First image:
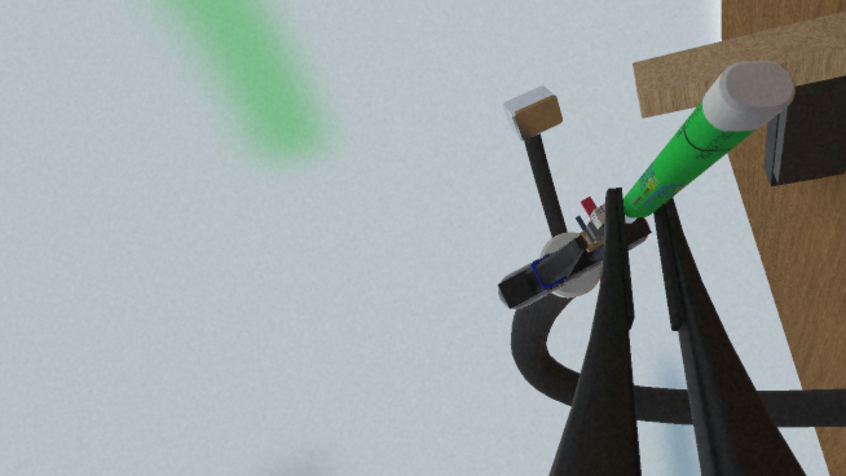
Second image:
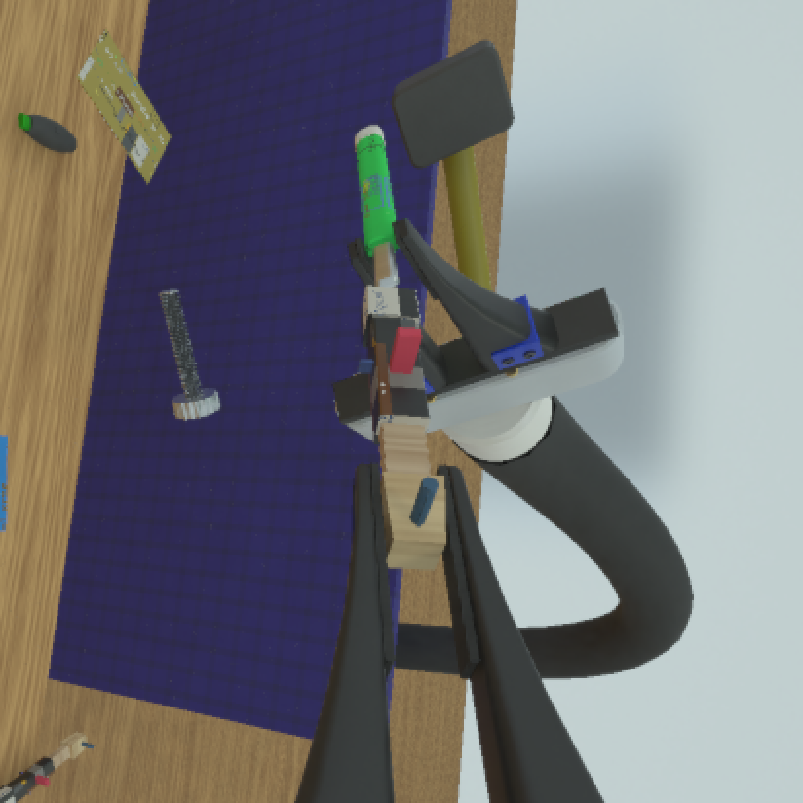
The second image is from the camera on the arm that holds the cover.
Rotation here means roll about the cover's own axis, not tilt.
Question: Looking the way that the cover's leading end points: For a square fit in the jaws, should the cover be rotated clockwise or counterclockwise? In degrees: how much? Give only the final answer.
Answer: counterclockwise, 3 deg
